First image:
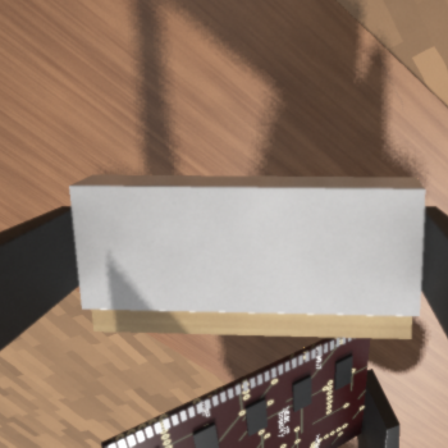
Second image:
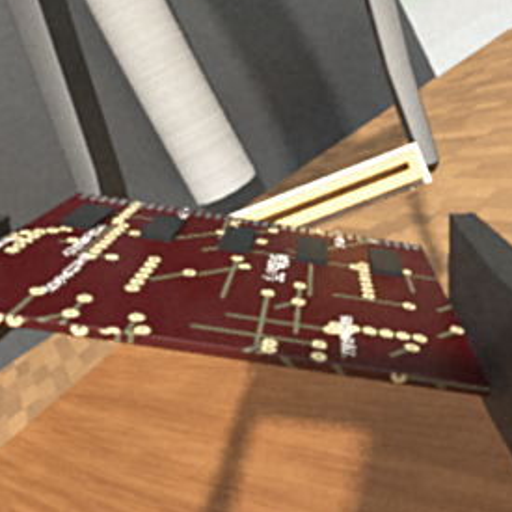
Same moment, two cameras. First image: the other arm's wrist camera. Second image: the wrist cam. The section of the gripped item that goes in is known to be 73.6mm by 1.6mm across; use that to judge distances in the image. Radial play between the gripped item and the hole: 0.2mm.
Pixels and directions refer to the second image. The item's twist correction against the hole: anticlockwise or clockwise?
The twist correction is anticlockwise.
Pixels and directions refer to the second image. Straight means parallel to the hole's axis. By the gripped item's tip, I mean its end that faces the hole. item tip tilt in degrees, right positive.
-5
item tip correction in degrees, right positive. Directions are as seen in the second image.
5
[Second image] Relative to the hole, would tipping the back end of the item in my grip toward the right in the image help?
No
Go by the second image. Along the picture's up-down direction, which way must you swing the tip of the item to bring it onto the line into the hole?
Downward
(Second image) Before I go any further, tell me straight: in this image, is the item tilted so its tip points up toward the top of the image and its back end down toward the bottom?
Yes
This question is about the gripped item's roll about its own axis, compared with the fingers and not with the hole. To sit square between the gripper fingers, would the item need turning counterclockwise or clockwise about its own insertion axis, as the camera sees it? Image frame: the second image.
Counterclockwise
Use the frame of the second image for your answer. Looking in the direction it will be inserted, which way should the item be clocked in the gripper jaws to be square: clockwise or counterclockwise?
Counterclockwise
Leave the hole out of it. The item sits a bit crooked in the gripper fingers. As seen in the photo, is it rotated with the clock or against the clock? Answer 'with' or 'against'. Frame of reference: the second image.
with
